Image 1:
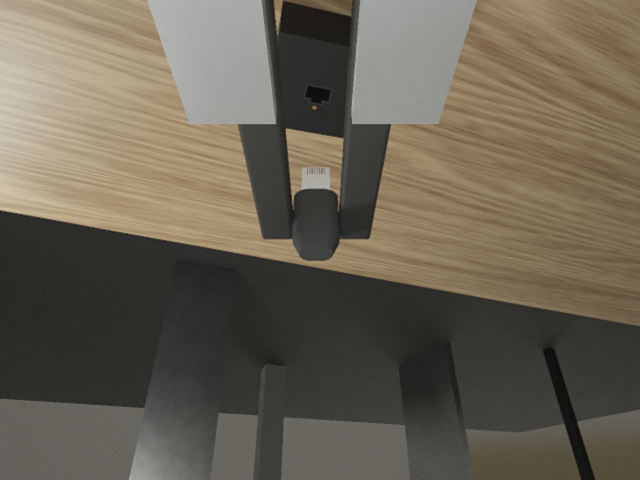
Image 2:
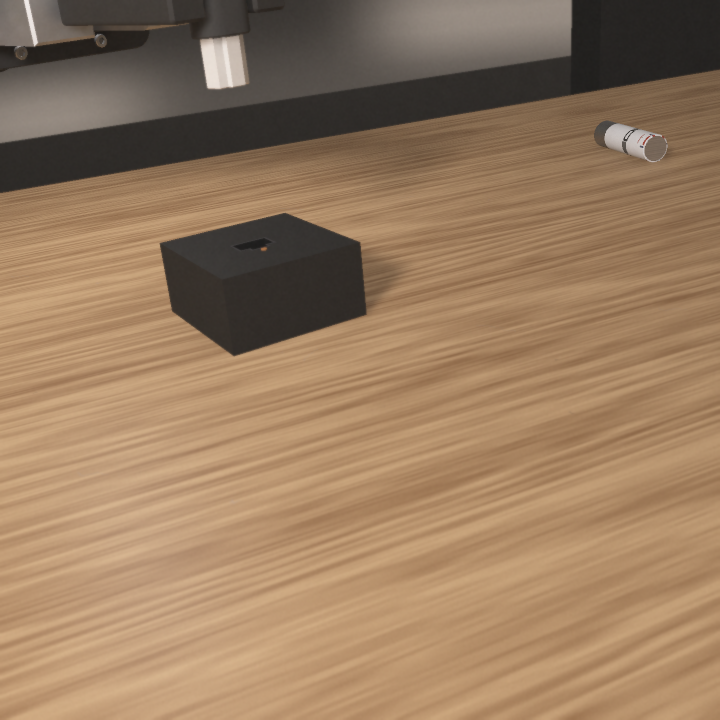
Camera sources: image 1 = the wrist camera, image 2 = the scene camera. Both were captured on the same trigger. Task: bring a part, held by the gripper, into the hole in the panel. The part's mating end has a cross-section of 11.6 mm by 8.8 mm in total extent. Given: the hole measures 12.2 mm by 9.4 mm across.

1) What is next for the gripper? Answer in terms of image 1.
Twist the part 13.0 degrees clockwise, as seen from its rear end. Shift the part 0.9 mm to the right. Then push it straight in.
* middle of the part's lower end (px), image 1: (315, 172)
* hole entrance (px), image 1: (318, 93)
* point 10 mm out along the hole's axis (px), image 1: (318, 107)
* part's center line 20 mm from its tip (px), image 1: (315, 208)
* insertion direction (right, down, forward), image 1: [0.00, -0.84, 0.54]
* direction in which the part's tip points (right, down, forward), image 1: [-0.01, -0.83, 0.56]
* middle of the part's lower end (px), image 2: (228, 86)
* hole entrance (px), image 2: (252, 244)
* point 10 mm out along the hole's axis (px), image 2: (248, 215)
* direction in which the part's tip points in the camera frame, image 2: [0.10, 0.91, 0.39]
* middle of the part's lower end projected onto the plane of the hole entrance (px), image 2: (250, 245)
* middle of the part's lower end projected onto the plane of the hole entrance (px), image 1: (316, 93)
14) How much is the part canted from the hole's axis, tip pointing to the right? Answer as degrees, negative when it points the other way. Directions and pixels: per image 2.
0.5
